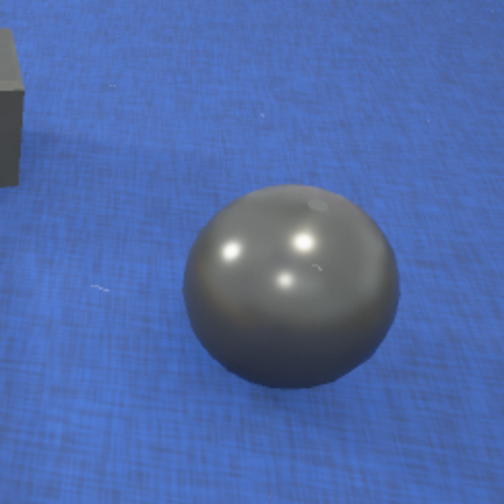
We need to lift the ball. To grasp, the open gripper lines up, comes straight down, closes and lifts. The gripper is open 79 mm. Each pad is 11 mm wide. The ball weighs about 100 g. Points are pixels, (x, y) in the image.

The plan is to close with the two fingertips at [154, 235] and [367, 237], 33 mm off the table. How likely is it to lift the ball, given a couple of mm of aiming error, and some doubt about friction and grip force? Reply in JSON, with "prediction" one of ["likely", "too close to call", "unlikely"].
{"prediction": "unlikely"}
